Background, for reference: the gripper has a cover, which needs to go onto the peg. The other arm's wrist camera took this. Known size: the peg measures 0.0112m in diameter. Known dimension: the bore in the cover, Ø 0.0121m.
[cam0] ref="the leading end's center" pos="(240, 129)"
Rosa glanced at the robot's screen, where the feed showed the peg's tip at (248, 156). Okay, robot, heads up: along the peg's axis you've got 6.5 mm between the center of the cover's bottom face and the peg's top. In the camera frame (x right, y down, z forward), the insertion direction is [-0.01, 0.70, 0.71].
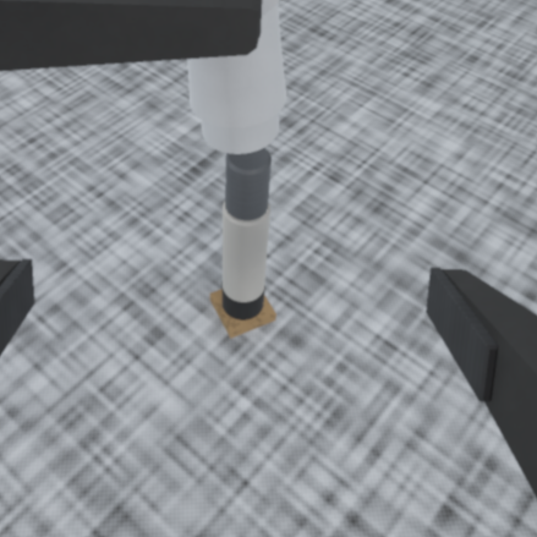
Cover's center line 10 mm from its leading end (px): (237, 95)
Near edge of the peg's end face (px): (248, 170)
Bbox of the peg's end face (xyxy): [228, 142, 268, 170]
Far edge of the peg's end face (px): (249, 142)
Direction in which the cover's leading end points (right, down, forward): [0.07, 0.73, 0.68]
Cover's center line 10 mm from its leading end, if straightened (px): (241, 96)
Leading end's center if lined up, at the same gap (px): (249, 136)
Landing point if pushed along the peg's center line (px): (240, 149)
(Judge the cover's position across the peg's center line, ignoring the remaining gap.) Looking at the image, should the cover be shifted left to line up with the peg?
No
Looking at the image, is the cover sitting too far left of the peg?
Yes
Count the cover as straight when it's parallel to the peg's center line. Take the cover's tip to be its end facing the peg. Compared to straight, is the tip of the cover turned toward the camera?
Yes
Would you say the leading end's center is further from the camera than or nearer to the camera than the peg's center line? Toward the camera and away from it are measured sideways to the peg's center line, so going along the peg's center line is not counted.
Further
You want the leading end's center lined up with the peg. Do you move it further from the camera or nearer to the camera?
Nearer
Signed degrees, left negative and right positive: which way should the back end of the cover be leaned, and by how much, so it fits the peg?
+4.9°
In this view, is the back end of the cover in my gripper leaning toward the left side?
Yes
